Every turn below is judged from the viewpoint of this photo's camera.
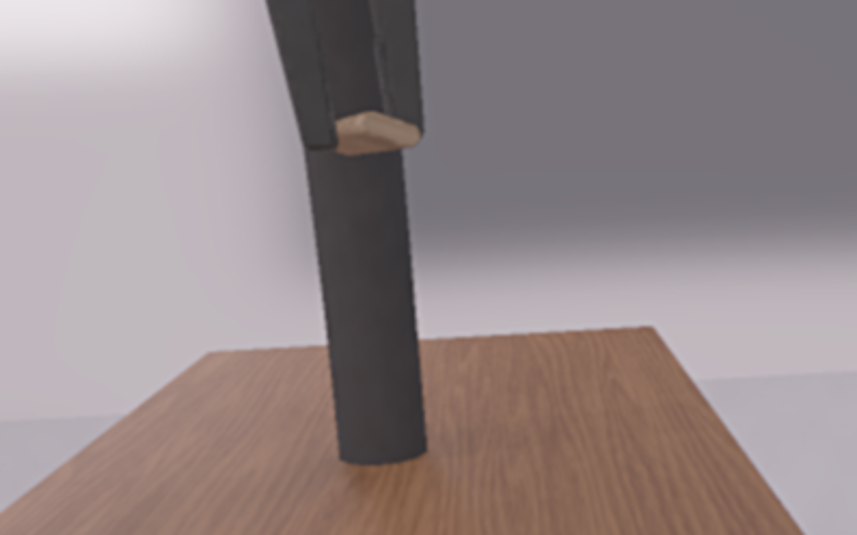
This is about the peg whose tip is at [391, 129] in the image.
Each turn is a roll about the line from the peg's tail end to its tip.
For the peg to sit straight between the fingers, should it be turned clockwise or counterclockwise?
Counterclockwise
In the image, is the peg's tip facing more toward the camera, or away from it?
Toward
